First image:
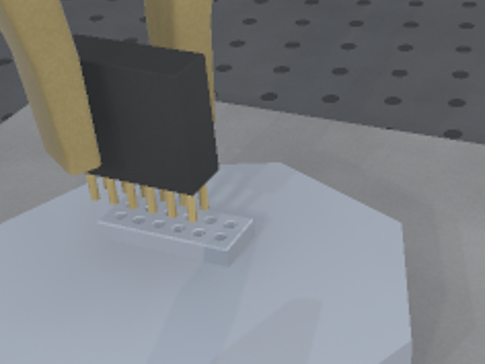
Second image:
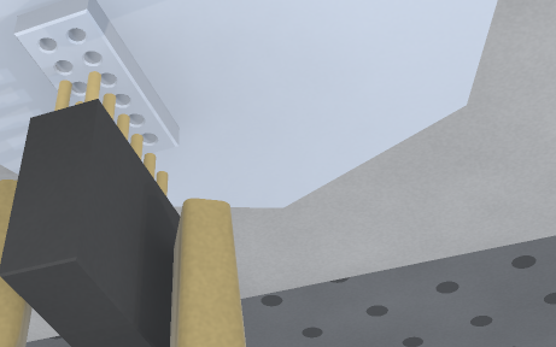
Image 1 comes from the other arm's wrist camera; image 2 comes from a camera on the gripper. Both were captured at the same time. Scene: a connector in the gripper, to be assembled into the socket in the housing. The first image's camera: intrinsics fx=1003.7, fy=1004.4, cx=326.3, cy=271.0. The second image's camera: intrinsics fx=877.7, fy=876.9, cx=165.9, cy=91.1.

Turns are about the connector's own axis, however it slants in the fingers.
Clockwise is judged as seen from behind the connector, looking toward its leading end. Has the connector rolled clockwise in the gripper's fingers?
No
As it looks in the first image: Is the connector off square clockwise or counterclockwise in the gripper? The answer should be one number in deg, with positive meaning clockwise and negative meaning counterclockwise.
-30
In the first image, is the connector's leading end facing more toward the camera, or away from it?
Away
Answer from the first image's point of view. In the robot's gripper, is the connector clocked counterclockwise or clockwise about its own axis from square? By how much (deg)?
Counterclockwise, 30°
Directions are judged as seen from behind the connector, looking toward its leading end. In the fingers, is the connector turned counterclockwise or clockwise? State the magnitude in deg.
Counterclockwise, 30°
